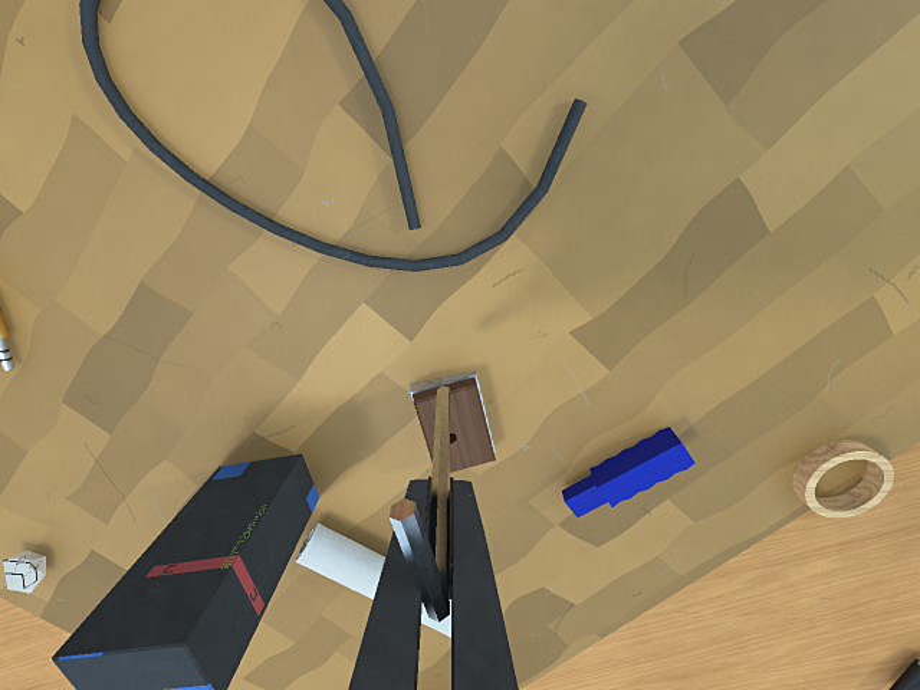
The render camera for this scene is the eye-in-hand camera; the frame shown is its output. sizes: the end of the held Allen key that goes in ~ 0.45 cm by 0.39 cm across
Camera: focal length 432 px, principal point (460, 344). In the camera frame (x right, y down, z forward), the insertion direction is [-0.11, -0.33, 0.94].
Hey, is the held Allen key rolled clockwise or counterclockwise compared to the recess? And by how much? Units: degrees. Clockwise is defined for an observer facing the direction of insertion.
Unclear from this view: probably between 8° clockwise and 25° counterclockwise. A closer look or another angle would help.

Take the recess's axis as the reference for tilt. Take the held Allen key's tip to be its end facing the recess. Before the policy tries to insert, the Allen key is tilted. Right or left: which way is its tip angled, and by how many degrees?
Right, 7 degrees

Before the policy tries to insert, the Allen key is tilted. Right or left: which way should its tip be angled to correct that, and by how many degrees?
Left, 7 degrees

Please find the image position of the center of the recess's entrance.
(450, 438)

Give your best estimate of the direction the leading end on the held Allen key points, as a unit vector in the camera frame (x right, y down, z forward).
[-0.02, -0.46, 0.89]

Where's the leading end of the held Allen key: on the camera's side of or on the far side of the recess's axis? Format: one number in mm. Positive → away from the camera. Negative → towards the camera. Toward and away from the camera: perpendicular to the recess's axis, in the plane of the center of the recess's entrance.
-29

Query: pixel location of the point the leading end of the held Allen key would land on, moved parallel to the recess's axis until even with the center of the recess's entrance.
(439, 369)

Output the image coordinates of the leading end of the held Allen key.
(443, 391)

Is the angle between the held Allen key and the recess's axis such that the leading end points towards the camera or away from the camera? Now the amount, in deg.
Towards, 7°

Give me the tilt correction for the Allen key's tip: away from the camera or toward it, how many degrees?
Away from the camera, 7°

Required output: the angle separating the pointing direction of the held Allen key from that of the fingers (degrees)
0°

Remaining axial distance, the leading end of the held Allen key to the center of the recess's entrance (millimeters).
18 mm

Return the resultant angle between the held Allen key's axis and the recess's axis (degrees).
10°
